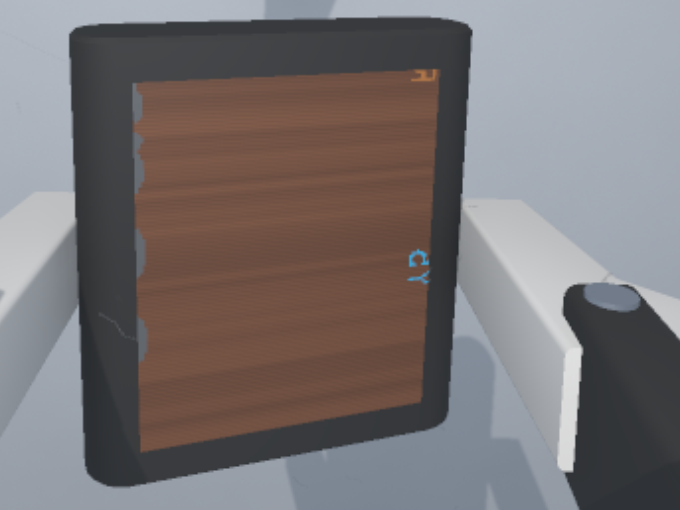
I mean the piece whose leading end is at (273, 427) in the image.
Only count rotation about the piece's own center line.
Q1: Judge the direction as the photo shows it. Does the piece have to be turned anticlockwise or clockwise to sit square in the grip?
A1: Clockwise
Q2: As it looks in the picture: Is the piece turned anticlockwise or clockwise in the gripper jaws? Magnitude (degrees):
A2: 16.5° anticlockwise
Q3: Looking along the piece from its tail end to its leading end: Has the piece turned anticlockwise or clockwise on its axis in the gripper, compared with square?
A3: Anticlockwise
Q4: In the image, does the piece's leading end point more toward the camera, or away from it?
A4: Away
